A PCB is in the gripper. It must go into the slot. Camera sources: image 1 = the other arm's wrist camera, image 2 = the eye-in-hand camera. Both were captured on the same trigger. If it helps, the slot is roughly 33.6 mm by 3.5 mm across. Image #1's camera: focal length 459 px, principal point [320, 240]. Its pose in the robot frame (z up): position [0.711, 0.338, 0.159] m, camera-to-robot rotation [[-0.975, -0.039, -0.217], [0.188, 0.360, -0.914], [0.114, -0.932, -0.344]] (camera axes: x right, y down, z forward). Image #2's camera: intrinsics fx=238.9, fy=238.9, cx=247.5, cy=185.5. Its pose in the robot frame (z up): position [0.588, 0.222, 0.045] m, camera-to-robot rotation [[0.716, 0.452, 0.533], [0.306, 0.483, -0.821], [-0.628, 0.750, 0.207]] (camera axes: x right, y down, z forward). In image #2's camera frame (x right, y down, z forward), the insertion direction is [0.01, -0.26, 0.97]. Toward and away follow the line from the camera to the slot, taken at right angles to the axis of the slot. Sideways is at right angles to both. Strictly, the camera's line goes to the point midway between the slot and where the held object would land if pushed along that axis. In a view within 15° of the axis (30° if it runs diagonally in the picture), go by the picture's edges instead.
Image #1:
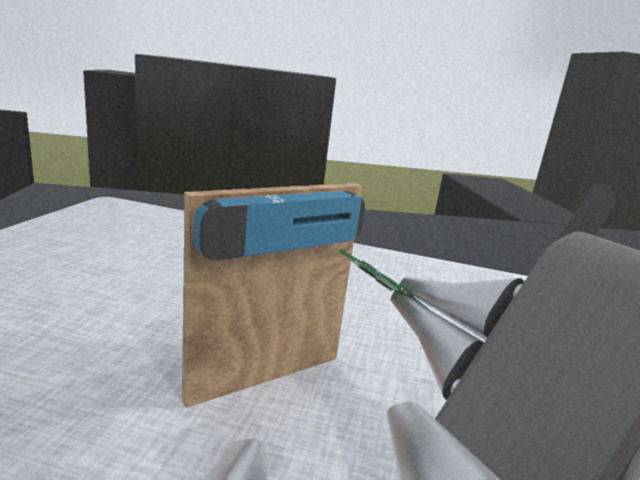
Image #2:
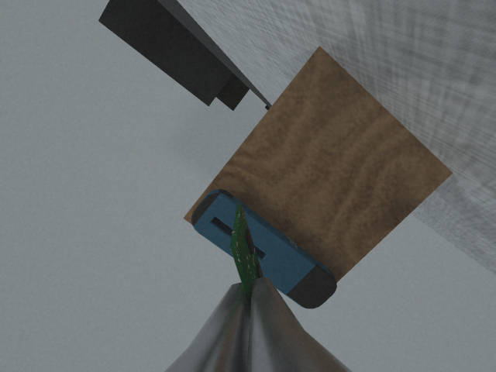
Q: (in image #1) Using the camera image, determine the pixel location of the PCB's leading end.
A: [359, 265]

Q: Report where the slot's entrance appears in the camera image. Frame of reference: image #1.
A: [323, 219]

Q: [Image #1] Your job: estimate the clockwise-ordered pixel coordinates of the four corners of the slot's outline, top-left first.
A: [293, 218], [351, 213], [350, 219], [293, 226]

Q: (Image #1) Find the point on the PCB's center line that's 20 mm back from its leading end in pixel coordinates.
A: [389, 283]

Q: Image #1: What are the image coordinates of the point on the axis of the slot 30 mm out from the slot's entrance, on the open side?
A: [363, 241]

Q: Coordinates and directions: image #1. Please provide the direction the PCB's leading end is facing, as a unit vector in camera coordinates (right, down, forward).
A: [-0.57, -0.34, 0.75]

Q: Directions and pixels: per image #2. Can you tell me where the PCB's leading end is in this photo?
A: [250, 240]

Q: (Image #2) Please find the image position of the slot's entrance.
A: [239, 238]

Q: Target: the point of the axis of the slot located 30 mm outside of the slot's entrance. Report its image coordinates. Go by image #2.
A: [235, 275]

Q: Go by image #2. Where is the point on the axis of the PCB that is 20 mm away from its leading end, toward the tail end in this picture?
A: [250, 270]

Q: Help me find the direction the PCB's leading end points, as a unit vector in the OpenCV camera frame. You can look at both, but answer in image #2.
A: [0.01, -0.26, 0.97]

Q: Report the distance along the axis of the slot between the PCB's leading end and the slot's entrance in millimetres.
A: 25.9 mm

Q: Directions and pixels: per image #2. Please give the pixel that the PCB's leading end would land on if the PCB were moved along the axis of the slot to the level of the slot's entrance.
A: [250, 215]

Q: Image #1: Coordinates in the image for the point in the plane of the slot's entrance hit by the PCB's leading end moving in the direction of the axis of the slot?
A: [326, 244]

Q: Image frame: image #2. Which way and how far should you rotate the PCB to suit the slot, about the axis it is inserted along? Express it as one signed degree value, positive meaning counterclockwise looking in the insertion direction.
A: +35°

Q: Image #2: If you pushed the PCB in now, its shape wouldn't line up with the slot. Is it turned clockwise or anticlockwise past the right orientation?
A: It's turned clockwise past it.

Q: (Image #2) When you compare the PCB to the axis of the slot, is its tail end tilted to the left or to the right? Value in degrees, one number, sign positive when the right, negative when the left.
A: 0

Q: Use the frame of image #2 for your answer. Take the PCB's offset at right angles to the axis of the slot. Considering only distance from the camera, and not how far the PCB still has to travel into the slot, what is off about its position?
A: It is too close to the camera

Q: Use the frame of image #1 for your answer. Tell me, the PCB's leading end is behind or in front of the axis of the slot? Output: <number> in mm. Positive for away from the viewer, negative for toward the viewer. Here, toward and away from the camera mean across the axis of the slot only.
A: 9.8
